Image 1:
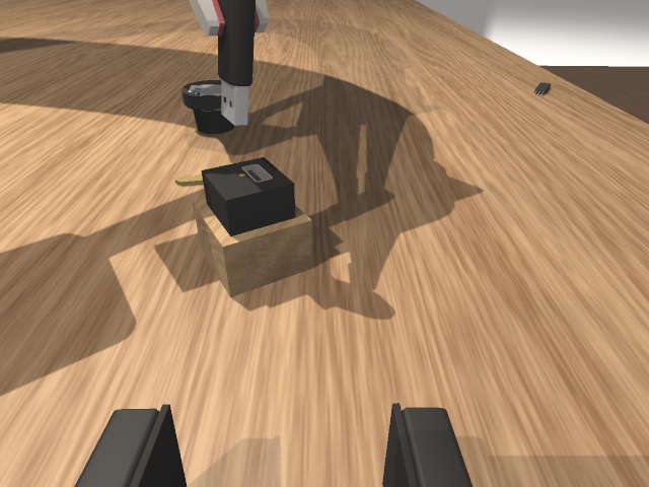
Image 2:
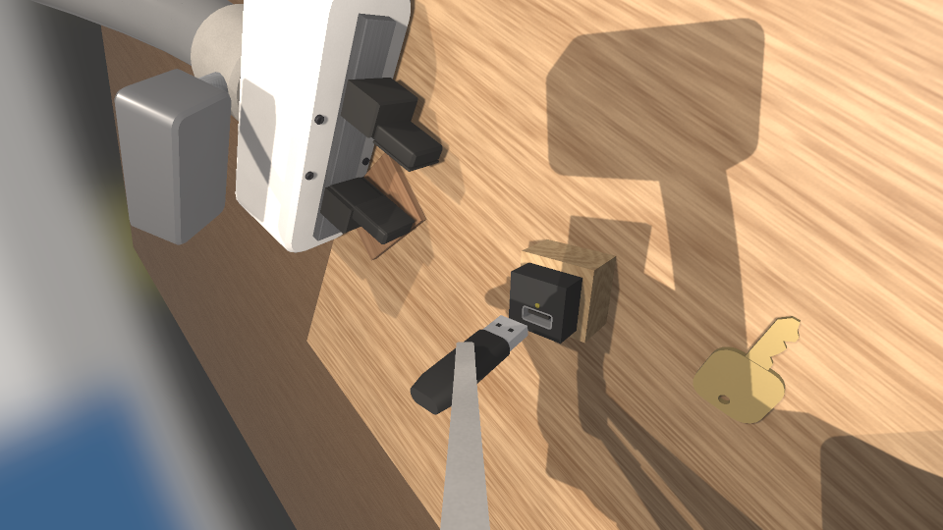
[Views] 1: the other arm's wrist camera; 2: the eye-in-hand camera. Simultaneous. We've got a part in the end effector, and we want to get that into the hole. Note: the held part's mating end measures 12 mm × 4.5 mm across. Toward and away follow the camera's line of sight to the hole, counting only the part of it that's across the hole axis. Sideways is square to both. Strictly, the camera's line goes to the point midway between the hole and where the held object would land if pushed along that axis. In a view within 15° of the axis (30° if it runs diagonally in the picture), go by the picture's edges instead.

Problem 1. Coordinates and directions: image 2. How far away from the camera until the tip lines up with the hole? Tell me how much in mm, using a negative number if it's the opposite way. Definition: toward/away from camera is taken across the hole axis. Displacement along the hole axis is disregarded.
5
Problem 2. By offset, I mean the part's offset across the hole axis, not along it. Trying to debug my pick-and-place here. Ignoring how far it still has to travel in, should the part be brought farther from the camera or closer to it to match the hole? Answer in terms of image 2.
Farther
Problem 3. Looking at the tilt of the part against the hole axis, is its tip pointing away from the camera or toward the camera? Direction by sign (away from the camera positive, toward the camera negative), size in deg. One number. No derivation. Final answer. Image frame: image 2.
-6
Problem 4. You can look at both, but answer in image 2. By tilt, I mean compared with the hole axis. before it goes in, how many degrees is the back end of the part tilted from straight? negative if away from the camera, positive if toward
-6°
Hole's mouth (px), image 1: (257, 172)
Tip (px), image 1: (234, 119)
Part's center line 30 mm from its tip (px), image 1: (236, 15)
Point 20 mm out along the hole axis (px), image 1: (252, 116)
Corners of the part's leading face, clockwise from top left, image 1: (221, 114), (234, 114), (247, 125), (234, 125)
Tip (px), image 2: (514, 324)
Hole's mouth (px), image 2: (536, 317)
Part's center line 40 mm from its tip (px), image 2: (437, 389)
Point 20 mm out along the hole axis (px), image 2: (508, 337)
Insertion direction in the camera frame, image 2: [0.65, -0.27, 0.71]
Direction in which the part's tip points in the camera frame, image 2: [0.66, -0.39, 0.65]
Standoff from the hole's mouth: 19 mm
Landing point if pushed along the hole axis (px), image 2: (541, 306)
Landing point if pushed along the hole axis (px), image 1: (240, 174)
